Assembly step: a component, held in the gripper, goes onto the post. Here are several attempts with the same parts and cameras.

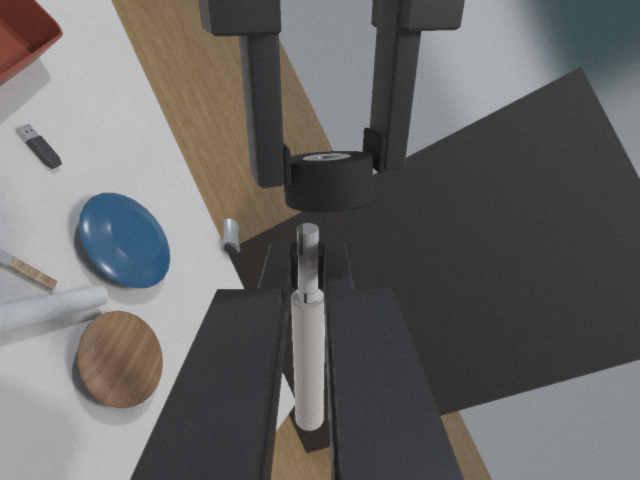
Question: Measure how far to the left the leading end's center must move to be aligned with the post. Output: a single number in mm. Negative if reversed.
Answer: 9.2
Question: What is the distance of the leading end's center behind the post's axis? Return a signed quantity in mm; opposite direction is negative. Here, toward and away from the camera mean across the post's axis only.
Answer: -1.1

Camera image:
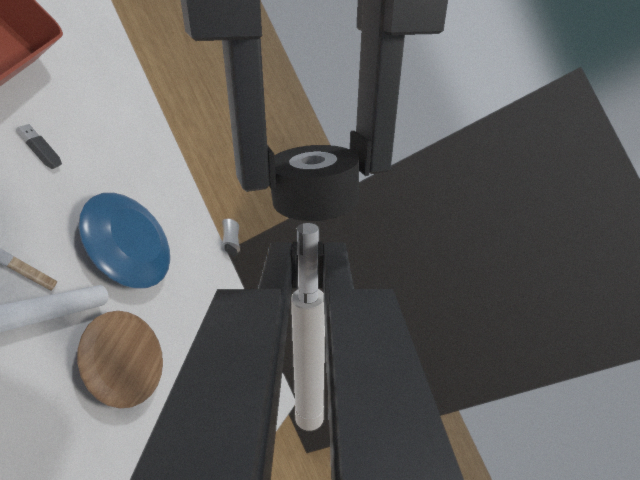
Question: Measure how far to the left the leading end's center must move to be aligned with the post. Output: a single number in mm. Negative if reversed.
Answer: 3.7
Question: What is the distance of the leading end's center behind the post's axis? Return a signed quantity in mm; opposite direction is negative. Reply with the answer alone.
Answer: 1.2

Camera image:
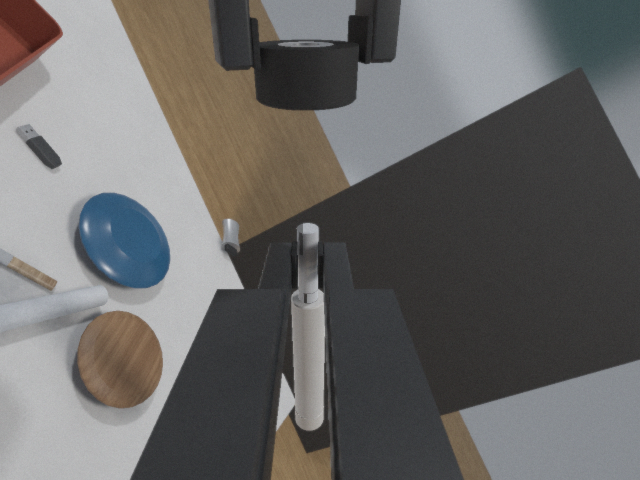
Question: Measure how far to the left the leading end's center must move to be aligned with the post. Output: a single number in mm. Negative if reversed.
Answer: 0.0
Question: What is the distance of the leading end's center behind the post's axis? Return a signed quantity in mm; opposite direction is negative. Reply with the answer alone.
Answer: 0.0

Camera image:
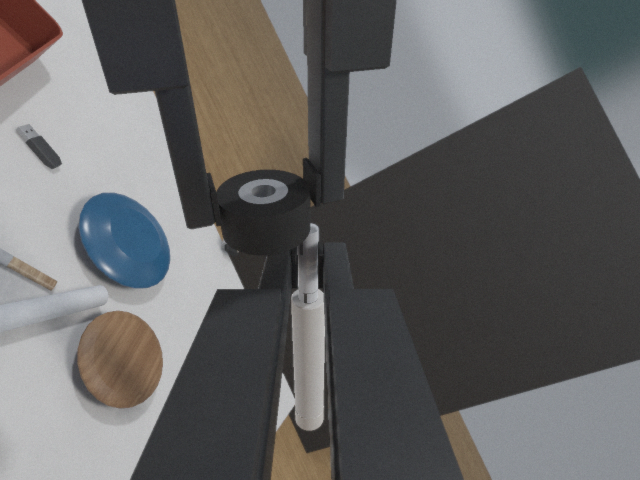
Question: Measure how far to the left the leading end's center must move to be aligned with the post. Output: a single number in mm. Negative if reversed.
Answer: -17.6
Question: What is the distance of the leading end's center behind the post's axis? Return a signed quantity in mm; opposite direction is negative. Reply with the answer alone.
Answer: -6.0
